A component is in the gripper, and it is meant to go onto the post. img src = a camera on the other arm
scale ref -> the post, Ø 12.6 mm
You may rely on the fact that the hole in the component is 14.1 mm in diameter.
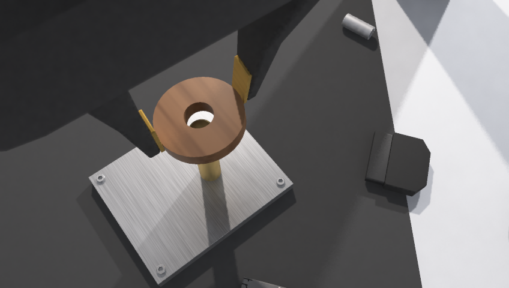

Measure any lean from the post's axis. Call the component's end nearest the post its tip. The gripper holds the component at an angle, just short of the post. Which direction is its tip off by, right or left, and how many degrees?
Right, 4 degrees
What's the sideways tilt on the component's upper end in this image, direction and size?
Left, 4°
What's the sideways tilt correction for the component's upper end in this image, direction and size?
Right, 4°
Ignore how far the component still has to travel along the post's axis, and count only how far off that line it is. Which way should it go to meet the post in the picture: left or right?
Left
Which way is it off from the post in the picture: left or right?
Right
